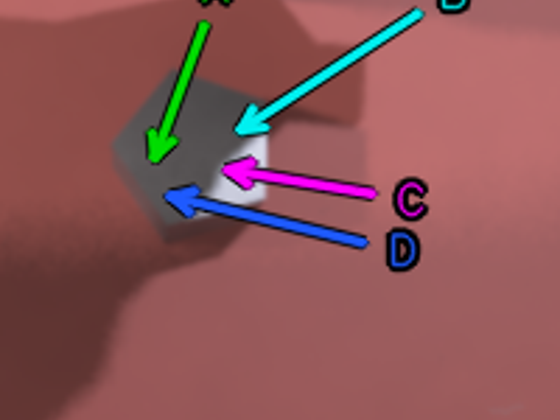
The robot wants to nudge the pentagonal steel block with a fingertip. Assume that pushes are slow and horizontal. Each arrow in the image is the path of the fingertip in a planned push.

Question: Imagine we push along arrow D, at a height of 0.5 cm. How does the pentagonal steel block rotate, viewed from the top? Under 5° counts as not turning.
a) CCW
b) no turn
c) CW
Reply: c
